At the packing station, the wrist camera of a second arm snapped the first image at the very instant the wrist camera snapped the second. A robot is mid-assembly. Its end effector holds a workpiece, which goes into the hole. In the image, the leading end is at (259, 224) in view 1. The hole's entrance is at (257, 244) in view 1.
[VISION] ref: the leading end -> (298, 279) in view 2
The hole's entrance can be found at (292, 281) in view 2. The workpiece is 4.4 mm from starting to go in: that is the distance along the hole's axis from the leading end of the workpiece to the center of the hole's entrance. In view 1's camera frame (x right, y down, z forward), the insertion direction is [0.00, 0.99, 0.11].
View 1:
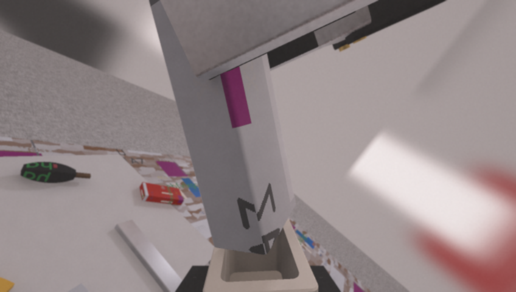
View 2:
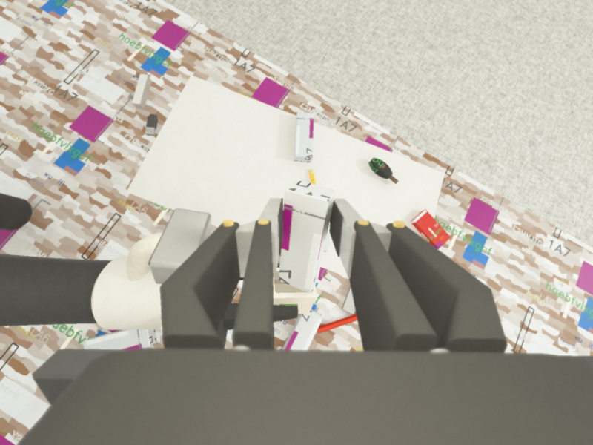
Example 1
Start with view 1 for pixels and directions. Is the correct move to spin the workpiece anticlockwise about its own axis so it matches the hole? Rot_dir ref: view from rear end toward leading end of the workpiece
yes
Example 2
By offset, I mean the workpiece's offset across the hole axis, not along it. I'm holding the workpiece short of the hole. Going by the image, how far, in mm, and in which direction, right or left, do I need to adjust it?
1 mm, left
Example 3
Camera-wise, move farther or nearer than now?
Nearer
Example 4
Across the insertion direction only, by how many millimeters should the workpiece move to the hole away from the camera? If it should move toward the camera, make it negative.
-4 mm
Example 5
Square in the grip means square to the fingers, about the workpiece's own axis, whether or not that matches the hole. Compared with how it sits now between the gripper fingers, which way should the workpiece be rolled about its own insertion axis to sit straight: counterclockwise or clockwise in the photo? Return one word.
counterclockwise
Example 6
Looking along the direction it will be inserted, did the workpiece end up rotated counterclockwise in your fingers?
No
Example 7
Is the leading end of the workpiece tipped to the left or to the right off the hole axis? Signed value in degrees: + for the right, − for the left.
12
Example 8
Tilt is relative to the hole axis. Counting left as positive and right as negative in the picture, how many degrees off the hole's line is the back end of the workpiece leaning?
12°
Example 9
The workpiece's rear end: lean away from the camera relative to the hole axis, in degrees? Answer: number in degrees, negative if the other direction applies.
-2
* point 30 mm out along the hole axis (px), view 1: (256, 145)
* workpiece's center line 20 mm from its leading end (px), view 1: (246, 164)
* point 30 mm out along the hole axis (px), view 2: (298, 258)
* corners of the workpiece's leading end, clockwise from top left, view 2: (287, 267), (317, 278), (310, 293), (279, 280)
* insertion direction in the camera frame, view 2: [-0.13, 0.70, 0.70]
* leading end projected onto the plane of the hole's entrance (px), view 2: (297, 282)
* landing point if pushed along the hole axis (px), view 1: (259, 237)
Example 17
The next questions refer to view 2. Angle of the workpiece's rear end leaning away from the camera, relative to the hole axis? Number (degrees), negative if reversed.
11
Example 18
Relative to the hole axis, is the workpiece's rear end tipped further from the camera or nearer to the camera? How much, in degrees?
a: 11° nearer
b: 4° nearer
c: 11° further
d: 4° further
c
